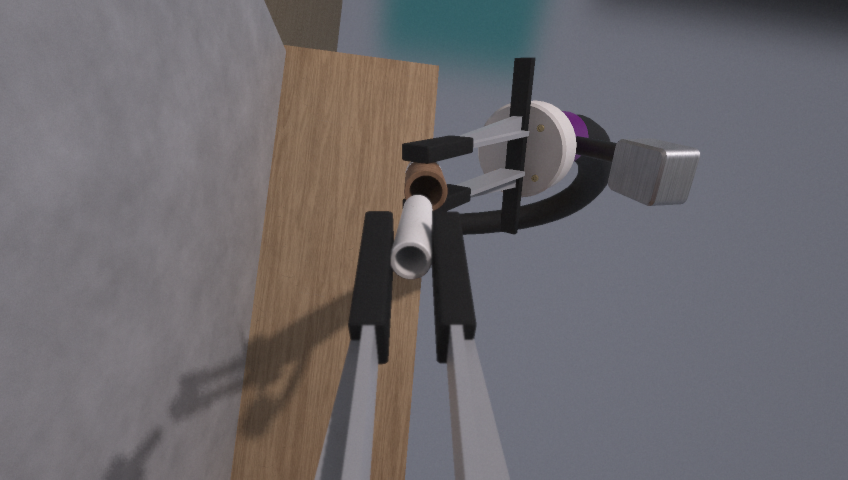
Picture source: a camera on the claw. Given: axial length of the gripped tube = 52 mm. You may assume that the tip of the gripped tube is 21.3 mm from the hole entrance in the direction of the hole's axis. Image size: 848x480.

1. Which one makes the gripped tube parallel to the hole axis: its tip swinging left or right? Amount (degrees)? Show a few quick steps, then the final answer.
Tip at (417, 209)
50 mm back along its center line: (411, 258)
If it were straight, that would be at (420, 263)
The difference has a component of 9.1 px left
At about 3.69 px/mm, that's 9.1 / 3.69 = 2.5 mm
Its rear end leans asin(2.5 / 50) = 3° that way, so its tip points right
Answer: 3° left

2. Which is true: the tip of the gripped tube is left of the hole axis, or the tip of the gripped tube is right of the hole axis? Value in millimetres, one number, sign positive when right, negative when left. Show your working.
Tip at (417, 209), hole at (425, 191)
Gap along the axis ≈ 21.3 mm
Pushed straight in, it lands at (417, 194)
Its miss has a component of 8.6 px left
Scale that way ≈ 2.27 px/mm
Offset = 8.6 / 2.27 = 3.8 mm
Answer: -3.8

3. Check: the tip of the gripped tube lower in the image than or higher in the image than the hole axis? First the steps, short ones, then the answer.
Tip at (417, 209), hole at (425, 191)
Gap along the axis ≈ 21.3 mm
Pushed straight in, it lands at (417, 194)
Its miss has a component of 2.9 px down in the image
Scale that way ≈ 2.21 px/mm
Offset = 2.9 / 2.21 = 1.3 mm
Answer: Lower

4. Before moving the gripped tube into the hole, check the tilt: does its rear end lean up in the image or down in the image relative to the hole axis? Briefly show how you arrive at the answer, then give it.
Tip at (417, 209)
50 mm back along its center line: (411, 258)
If it were straight, that would be at (420, 263)
The difference has a component of 5.1 px up in the image
At about 3.36 px/mm, that's 5.1 / 3.36 = 1.5 mm
Its rear end leans asin(1.5 / 50) = 2° that way, so its tip points down in the image
Answer: Up

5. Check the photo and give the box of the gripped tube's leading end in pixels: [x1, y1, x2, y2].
[403, 195, 432, 222]

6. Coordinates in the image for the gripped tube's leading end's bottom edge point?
(417, 222)

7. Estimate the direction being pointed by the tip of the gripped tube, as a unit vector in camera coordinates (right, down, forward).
[0.02, -0.34, 0.94]

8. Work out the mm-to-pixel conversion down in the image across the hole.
2.2
